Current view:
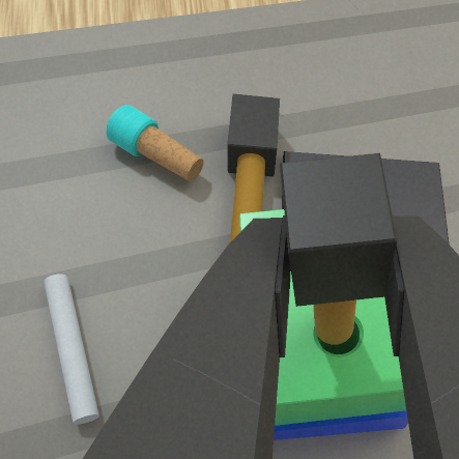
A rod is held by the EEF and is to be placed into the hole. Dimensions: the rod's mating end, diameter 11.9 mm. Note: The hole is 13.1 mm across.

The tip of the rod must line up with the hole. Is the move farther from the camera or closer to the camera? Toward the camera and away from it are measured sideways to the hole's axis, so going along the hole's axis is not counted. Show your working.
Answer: Leading end at [334, 325], hole at [338, 332]
Gap along the axis ≈ 1.3 mm
Pushed straight in, it lands at [334, 327]
Its miss has a component of 5.3 px farther from the camera
Scale that way ≈ 3.1 px/mm
Offset = 5.3 / 3.1 = 1.7 mm
Final answer: closer
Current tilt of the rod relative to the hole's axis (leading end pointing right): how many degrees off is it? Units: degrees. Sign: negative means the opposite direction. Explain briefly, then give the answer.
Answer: Leading end at [334, 325]
50 mm back along its center line: [335, 251]
If it were straight, that would be at [336, 252]
The difference has a component of 1.0 px left
At about 4.36 px/mm, that's 1.0 / 4.36 = 0.2 mm
Its back end leans asin(0.2 / 50) = 0° that way
Final answer: 0
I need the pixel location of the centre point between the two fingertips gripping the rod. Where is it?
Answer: [335, 245]
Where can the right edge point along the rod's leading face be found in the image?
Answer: [353, 326]
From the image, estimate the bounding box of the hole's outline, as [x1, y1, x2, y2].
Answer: [317, 312, 359, 353]
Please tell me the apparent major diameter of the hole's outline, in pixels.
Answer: 43
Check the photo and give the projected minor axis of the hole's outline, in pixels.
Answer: 40
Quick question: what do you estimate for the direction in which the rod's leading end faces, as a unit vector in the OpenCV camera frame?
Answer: [0.02, 0.44, 0.90]
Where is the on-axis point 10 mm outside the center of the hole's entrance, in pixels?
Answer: [339, 321]
